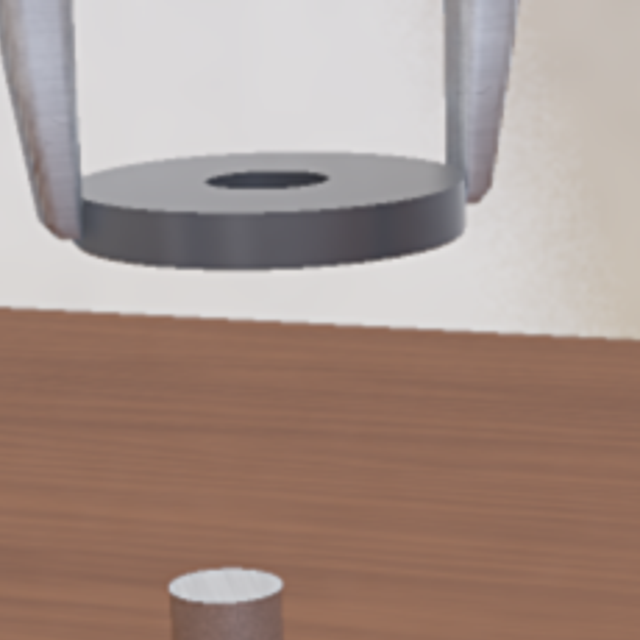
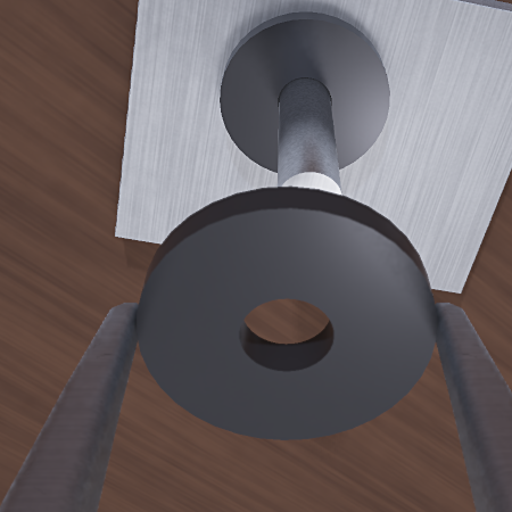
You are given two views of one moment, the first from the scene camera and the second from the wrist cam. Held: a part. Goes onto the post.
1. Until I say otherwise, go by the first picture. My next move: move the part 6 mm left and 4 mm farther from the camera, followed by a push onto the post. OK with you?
Yes. It's already straight, so go ahead.
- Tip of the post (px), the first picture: (225, 585)
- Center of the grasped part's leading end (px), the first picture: (268, 235)
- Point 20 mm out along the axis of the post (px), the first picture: (219, 408)
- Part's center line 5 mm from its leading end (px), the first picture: (267, 187)
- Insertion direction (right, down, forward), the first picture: [0.03, 0.95, 0.31]
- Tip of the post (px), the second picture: (309, 200)
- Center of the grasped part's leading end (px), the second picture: (286, 309)
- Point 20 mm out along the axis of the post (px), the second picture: (312, 261)
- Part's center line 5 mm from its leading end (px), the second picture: (286, 332)
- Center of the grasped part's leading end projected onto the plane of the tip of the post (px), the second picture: (286, 176)
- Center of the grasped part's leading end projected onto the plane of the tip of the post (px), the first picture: (279, 593)
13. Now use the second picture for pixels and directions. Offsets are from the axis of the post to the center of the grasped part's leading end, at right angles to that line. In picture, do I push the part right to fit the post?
Yes
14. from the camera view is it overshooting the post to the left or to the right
to the left
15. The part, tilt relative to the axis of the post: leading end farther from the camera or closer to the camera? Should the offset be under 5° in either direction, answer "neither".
neither
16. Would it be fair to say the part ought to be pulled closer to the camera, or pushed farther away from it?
pushed
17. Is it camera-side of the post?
Yes.
